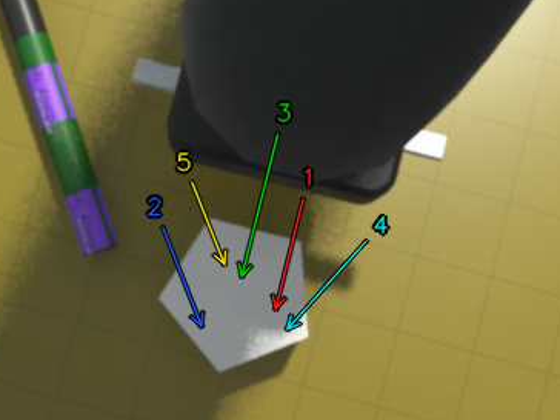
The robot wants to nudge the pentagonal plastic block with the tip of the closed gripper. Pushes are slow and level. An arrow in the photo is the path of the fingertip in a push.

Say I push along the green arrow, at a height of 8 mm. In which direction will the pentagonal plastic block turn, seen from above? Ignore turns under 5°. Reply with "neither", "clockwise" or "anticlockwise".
neither

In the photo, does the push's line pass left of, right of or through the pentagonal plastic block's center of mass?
Through it

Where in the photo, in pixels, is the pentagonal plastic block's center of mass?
[237, 294]

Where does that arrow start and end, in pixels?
From [277, 134] to [241, 276]
